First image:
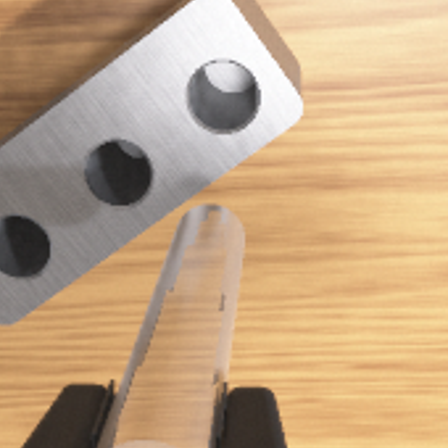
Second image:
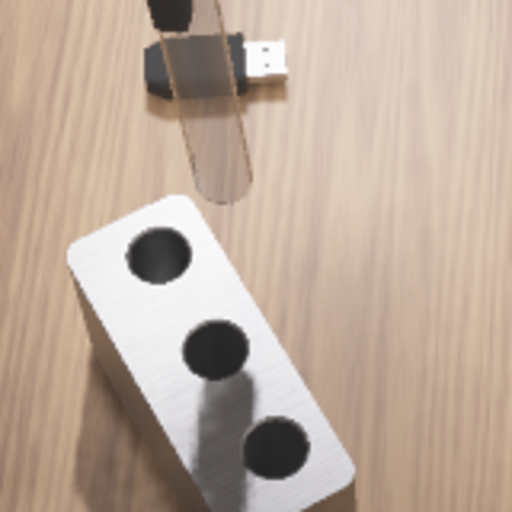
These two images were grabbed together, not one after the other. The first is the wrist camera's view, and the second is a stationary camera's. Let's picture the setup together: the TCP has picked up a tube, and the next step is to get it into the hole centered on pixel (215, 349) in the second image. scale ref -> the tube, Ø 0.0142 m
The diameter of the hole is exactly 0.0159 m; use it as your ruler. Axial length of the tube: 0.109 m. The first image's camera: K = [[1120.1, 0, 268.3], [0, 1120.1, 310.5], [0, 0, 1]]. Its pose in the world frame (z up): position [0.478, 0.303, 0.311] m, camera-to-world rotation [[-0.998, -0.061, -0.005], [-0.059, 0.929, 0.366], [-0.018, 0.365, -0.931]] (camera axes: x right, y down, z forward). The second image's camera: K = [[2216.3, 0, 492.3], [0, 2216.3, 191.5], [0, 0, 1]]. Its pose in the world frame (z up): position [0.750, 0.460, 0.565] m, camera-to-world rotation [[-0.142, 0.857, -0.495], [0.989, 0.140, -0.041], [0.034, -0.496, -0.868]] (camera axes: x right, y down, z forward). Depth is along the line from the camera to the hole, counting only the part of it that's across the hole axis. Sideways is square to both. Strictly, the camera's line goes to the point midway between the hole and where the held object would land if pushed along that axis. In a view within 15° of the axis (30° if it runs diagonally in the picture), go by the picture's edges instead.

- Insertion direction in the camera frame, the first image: [0.02, -0.37, 0.93]
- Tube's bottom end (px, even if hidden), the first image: (210, 237)
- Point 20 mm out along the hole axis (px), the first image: (104, 197)
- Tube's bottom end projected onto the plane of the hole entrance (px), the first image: (222, 182)

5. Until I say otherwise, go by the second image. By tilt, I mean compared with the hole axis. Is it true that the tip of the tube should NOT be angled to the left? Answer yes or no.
no

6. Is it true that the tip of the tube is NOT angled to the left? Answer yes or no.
yes
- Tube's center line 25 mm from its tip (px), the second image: (212, 127)

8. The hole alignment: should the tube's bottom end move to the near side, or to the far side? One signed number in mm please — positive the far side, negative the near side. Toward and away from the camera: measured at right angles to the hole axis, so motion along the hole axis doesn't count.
-24

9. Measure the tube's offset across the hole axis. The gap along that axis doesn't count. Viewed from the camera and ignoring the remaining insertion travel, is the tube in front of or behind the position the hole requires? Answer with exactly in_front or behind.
behind
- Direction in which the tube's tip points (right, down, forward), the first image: [0.02, -0.33, 0.94]
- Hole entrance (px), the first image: (117, 174)
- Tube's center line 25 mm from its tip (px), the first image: (201, 273)
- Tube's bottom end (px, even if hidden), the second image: (224, 181)
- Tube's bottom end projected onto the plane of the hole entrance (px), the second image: (235, 263)
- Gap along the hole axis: 43 mm

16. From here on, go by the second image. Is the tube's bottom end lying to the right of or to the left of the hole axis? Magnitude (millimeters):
8 mm right

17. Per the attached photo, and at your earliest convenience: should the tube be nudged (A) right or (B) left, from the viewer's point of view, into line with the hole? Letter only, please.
B
